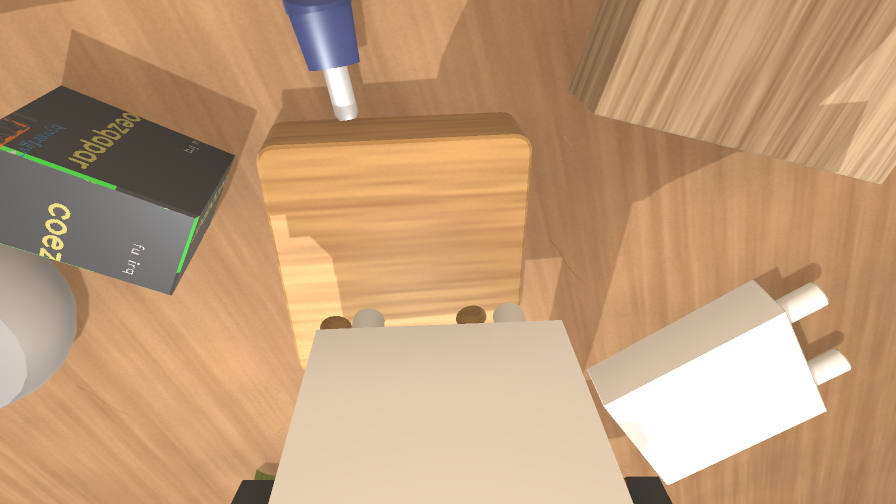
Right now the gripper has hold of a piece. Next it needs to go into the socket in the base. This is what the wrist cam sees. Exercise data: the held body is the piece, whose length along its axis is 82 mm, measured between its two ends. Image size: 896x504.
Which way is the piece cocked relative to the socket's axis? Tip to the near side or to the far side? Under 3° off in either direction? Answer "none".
far side
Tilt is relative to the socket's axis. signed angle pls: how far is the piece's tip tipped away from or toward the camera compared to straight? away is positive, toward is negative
+4°
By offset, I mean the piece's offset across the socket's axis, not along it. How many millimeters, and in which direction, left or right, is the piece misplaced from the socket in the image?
10.1 mm, right
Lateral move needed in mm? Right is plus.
-10.1 mm
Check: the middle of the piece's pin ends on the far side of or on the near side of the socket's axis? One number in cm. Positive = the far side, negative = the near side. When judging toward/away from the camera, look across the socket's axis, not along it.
-0.38
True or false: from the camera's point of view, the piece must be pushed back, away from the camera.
True
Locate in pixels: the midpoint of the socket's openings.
(404, 322)
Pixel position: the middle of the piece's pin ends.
(438, 317)
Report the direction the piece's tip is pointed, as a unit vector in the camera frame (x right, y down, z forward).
[-0.05, -0.47, 0.88]
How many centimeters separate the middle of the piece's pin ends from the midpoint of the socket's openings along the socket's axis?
0.37 cm
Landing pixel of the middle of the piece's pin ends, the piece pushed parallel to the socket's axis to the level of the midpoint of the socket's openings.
(437, 309)
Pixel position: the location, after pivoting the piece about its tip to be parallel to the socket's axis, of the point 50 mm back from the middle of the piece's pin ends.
(461, 472)
